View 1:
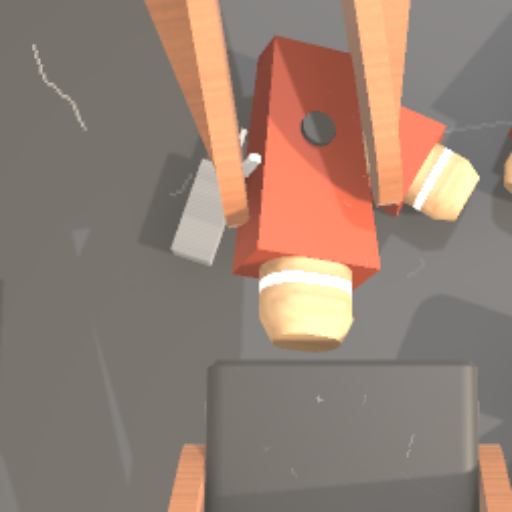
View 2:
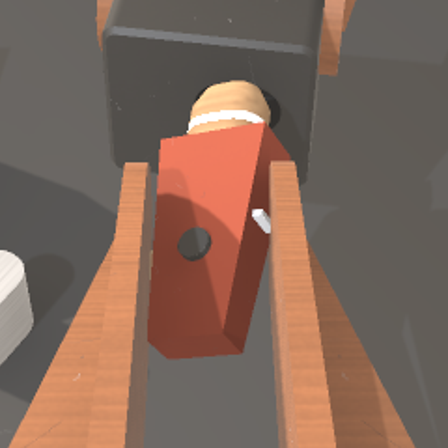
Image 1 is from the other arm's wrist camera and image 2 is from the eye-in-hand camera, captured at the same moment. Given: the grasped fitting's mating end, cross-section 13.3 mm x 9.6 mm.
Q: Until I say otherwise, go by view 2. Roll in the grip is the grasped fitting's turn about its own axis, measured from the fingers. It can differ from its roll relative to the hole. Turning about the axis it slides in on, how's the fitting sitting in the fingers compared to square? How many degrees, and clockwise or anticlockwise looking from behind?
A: 26 degrees anticlockwise
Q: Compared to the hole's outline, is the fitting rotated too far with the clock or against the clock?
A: against
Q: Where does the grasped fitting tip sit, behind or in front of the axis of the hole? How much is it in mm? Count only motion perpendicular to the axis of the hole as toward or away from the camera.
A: 6.2 mm in front
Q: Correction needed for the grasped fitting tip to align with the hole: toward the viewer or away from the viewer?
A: away
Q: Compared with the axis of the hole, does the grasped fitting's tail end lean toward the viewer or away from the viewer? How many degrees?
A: 10° away
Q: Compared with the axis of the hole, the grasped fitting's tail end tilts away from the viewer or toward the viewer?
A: away
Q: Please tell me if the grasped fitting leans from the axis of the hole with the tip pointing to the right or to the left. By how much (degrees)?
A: 2° left
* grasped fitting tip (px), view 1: (306, 343)
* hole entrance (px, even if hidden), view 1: (305, 372)
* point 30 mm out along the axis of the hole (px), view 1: (306, 169)
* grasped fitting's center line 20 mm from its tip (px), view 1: (305, 211)
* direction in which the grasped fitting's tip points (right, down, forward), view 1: [0.01, 0.96, -0.29]
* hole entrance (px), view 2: (237, 109)
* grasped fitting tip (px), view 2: (233, 95)
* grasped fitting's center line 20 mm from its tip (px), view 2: (217, 197)
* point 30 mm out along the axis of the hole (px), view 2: (211, 242)
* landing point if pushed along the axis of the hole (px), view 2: (236, 81)
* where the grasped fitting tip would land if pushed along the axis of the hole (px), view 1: (306, 366)
